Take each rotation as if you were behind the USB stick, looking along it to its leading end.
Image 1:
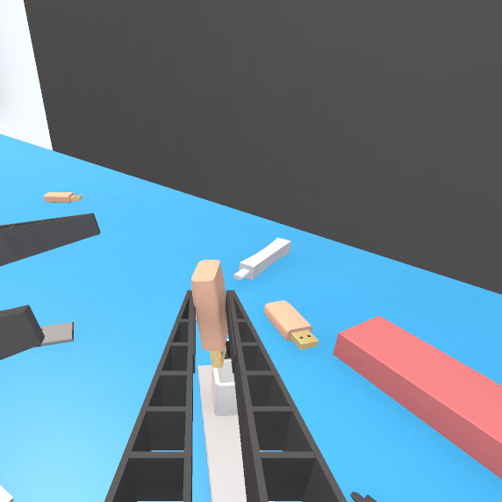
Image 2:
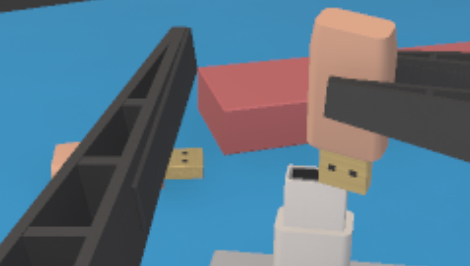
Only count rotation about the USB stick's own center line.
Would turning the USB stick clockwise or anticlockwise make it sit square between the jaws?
anticlockwise
